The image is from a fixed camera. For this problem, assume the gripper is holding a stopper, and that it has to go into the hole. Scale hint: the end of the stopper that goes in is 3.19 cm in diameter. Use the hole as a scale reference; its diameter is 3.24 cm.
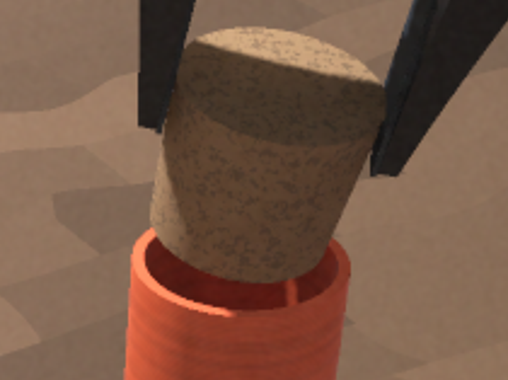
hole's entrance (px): (240, 260)
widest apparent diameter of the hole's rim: 195 px
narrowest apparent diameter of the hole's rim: 95 px
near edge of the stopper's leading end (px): (230, 279)
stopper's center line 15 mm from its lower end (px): (259, 154)
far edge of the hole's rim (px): (244, 214)
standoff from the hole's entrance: 5.6 mm
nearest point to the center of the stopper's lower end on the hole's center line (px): (243, 231)
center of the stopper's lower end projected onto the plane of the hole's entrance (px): (234, 256)
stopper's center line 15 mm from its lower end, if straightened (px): (245, 147)
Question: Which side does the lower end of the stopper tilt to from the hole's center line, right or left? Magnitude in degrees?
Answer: 9° left
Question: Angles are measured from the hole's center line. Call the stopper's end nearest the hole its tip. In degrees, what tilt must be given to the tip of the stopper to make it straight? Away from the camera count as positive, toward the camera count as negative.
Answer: -6°
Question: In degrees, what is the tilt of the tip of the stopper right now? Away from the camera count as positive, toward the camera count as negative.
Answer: +6°
